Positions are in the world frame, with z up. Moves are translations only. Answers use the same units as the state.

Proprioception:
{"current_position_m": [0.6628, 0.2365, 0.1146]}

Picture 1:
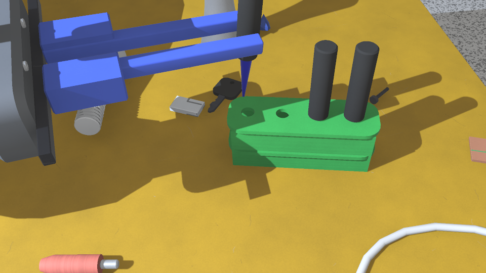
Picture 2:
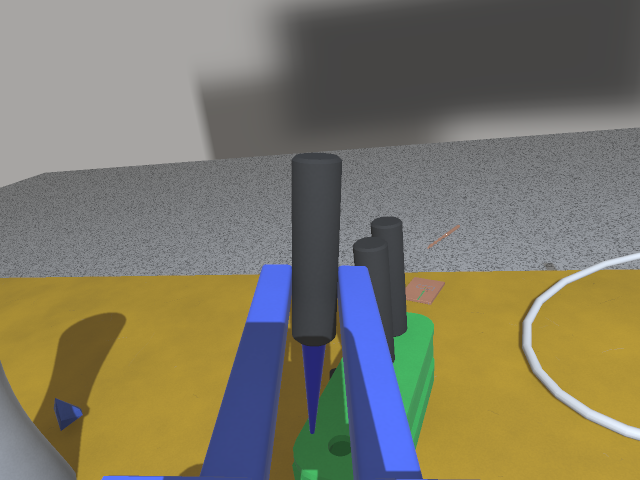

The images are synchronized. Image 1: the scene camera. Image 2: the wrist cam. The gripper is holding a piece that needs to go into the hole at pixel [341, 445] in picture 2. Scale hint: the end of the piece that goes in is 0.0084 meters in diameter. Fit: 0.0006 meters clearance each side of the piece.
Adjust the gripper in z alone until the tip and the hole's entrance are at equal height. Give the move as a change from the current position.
[0.0000, 0.0000, -0.0073]
